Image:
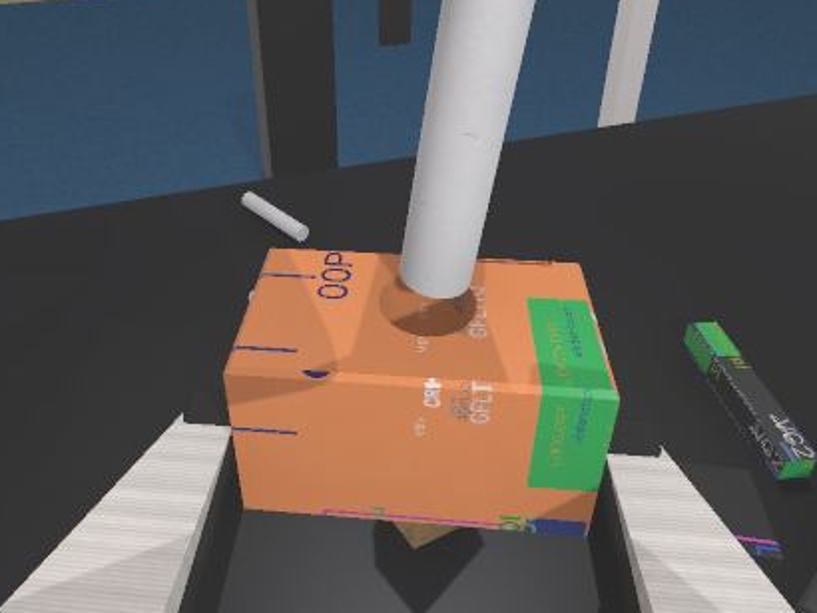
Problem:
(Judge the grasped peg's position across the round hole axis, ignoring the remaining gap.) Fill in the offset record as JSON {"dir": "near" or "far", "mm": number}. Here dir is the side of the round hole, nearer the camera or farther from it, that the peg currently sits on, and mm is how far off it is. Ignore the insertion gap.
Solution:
{"dir": "far", "mm": 4.9}

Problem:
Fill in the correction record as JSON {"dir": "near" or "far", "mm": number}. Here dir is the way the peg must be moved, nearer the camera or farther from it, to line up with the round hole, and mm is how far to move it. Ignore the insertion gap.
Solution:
{"dir": "near", "mm": 4.9}

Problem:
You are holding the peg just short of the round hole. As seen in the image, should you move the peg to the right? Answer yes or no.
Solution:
No

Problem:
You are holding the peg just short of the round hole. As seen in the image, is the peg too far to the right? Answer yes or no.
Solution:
Yes

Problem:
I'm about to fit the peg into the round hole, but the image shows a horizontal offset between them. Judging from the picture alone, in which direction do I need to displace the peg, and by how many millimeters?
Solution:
Left, 0.8 mm.

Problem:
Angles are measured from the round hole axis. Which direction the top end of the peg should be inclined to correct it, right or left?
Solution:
It should be inclined to the left.

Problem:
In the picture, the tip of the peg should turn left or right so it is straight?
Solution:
right

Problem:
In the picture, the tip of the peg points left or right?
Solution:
left
